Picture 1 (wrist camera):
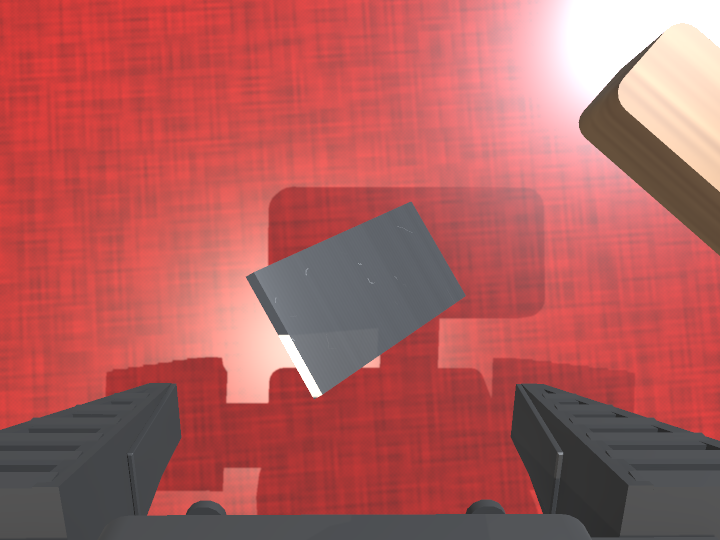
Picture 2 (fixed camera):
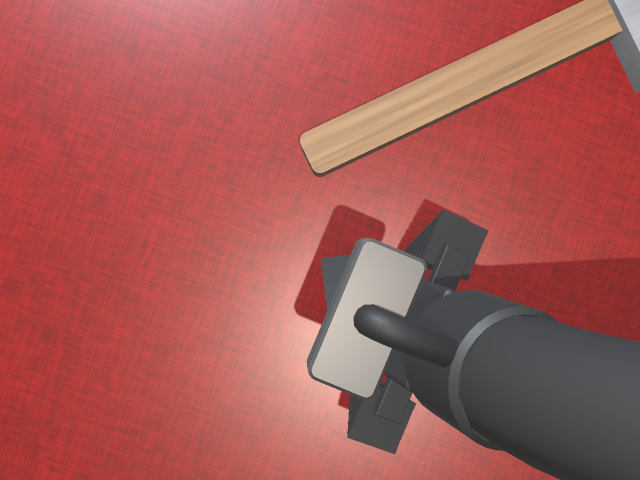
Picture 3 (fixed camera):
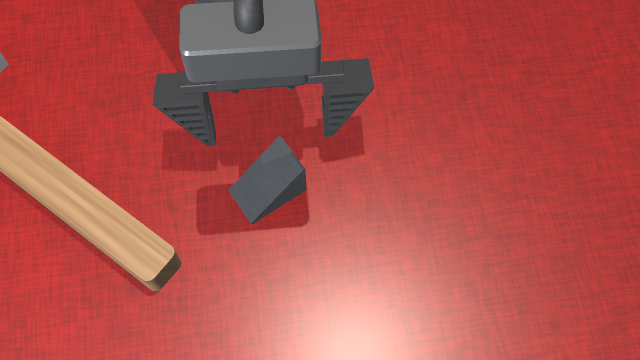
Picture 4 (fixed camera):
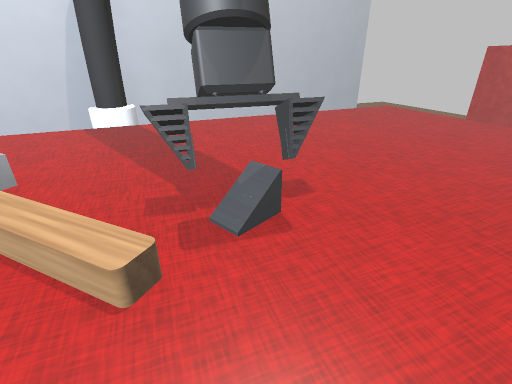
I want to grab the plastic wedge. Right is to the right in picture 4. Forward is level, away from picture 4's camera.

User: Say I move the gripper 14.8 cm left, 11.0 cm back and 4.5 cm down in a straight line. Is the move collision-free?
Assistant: No
